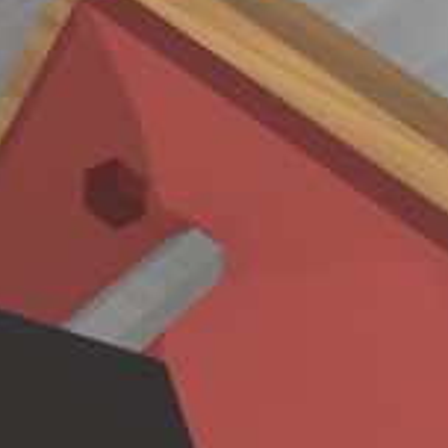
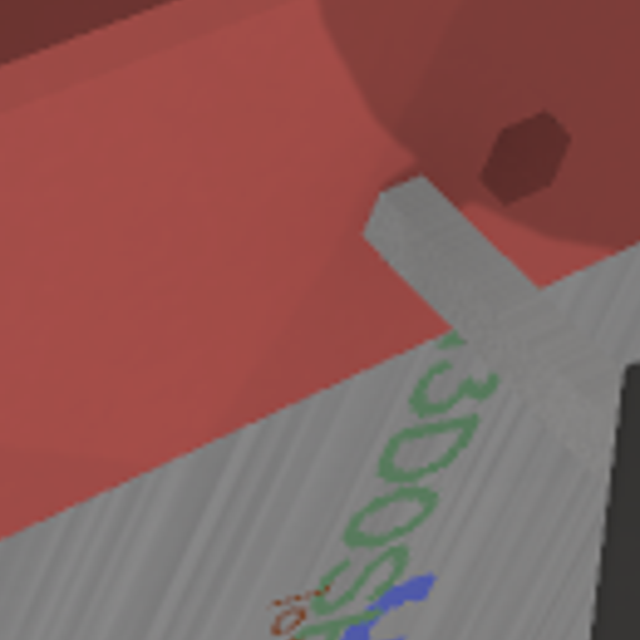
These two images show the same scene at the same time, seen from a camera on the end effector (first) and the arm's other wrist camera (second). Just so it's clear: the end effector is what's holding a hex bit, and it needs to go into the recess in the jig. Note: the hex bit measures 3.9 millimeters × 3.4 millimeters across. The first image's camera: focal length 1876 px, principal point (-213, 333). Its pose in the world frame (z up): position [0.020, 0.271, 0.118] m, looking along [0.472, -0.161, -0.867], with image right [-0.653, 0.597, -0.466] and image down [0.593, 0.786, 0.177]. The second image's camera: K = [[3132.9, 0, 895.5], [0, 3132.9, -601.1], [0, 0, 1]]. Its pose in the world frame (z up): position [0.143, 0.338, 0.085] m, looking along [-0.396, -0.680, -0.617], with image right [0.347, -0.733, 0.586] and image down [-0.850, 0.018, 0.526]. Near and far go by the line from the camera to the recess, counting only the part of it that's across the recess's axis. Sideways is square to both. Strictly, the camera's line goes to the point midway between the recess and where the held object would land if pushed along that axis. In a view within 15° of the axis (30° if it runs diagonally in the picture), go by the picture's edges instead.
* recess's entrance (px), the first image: (115, 194)
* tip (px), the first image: (196, 256)
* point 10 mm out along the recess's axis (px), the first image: (39, 244)
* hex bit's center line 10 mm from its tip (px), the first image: (121, 320)
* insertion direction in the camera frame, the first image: [0.56, -0.34, 0.76]
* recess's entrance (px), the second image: (526, 158)
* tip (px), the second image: (401, 215)
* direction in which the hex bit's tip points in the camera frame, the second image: [-0.60, -0.29, 0.75]
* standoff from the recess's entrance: 0.2 mm
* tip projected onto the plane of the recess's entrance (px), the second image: (398, 212)
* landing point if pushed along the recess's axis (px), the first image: (198, 255)
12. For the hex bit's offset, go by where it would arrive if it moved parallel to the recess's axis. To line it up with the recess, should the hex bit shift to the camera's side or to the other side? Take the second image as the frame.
the other side
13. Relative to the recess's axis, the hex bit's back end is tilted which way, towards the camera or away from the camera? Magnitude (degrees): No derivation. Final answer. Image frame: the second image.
towards, 3°
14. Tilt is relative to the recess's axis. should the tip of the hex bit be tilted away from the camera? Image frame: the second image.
no
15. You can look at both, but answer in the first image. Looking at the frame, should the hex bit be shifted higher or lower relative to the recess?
Higher
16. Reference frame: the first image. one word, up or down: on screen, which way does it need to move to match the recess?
up
